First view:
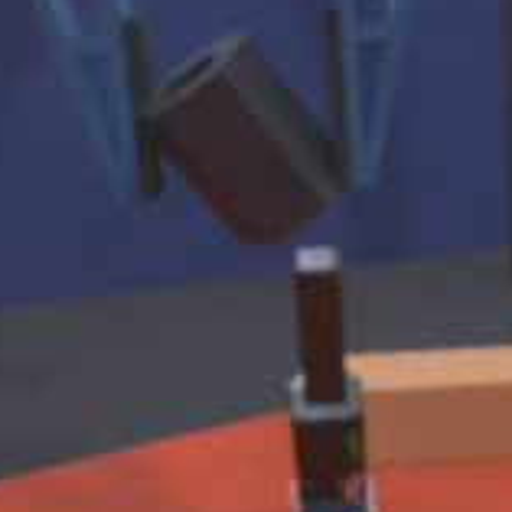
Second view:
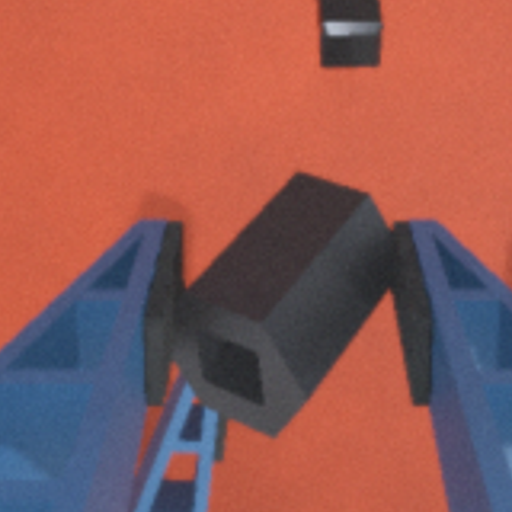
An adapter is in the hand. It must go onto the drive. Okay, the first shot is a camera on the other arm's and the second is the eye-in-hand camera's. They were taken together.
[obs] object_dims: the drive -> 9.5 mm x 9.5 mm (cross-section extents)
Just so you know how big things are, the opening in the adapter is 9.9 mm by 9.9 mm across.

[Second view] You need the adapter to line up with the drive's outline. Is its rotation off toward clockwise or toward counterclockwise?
It's off toward counterclockwise.

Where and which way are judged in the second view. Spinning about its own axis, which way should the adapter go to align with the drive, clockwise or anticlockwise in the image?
It should go clockwise.

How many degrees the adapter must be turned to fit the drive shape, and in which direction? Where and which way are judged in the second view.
8° clockwise

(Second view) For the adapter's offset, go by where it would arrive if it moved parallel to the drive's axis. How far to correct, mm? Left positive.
-4.3 mm

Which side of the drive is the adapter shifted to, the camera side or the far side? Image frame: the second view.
The far side, 15.7 mm.

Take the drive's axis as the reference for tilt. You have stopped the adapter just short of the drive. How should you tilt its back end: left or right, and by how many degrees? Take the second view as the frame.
Right, 32°

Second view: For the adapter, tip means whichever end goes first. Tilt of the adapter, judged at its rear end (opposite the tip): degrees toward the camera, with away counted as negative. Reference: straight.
12°

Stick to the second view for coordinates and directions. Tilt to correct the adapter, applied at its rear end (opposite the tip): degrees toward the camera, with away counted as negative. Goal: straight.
-12°

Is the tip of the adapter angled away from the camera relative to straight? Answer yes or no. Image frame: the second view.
yes
